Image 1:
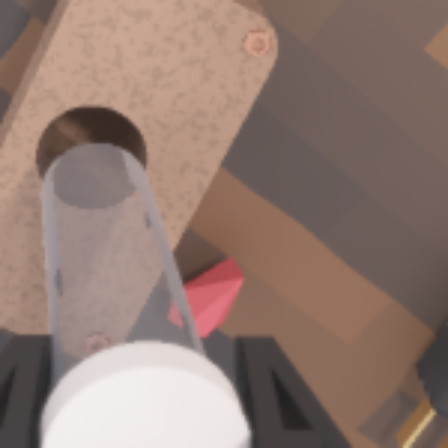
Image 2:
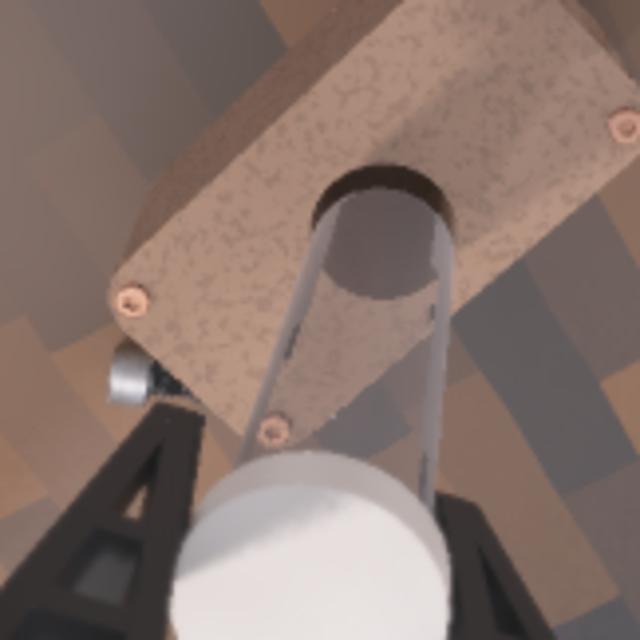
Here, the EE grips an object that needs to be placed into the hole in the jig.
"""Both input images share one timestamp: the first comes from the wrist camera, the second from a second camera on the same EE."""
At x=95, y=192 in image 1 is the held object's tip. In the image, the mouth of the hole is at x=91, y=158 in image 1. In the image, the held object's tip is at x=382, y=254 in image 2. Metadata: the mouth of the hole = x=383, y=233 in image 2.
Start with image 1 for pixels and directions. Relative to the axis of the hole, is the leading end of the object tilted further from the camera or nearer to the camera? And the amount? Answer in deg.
1 degree further

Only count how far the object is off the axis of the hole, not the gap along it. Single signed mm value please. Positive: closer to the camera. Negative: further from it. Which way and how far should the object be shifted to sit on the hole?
2

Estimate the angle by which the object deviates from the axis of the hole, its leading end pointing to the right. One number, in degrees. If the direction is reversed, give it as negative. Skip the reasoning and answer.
-5

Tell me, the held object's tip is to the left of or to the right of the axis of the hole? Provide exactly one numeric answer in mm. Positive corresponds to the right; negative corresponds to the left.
1

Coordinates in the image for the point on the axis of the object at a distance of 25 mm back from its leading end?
x=105, y=242

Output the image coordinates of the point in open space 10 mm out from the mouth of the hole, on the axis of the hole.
x=90, y=175

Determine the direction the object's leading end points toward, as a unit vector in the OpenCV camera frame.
[-0.12, -0.33, 0.94]

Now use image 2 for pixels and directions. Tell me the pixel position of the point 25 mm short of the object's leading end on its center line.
x=368, y=319

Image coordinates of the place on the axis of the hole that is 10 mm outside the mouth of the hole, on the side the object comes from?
x=383, y=256

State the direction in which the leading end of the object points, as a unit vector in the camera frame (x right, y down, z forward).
[0.12, -0.33, 0.94]

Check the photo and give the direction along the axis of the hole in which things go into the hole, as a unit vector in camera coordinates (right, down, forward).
[0.03, -0.35, 0.94]

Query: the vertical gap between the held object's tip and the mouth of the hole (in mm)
15

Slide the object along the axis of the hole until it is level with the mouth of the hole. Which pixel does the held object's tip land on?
x=381, y=220

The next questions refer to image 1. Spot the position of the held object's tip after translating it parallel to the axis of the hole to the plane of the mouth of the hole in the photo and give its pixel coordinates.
x=96, y=167
